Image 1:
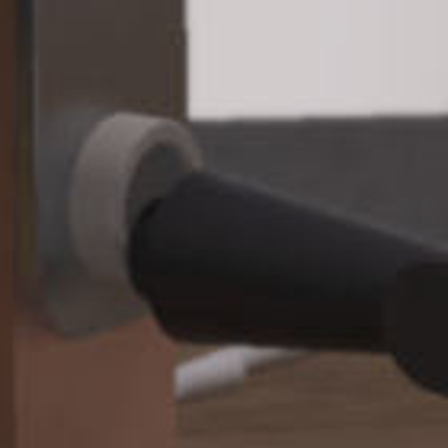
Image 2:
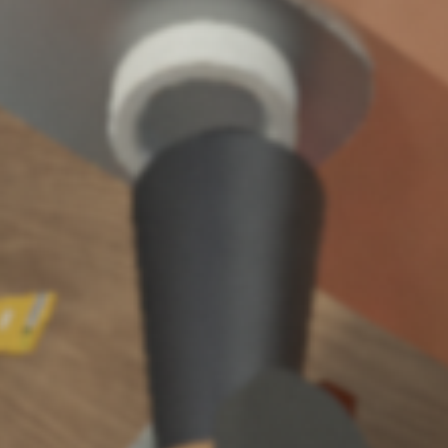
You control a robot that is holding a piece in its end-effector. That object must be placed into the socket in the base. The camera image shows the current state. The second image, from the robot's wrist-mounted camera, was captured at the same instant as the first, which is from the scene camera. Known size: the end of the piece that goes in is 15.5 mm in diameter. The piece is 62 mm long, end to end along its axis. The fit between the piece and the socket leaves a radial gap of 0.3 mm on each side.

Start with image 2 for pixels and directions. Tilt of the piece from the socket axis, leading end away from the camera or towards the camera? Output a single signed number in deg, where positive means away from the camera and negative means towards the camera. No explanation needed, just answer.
0
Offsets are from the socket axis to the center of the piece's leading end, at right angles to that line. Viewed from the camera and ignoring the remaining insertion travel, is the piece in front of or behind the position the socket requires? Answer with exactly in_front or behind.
behind
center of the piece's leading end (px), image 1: x=157, y=248
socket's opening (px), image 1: x=161, y=203
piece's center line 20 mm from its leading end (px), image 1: x=278, y=272
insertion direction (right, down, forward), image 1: [-0.73, -0.02, 0.68]
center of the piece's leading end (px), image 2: x=229, y=172
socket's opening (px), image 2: x=203, y=134
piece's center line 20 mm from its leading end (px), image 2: x=226, y=285
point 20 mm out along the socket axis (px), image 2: x=202, y=245
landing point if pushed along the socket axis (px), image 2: x=229, y=168
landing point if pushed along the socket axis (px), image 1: x=152, y=248
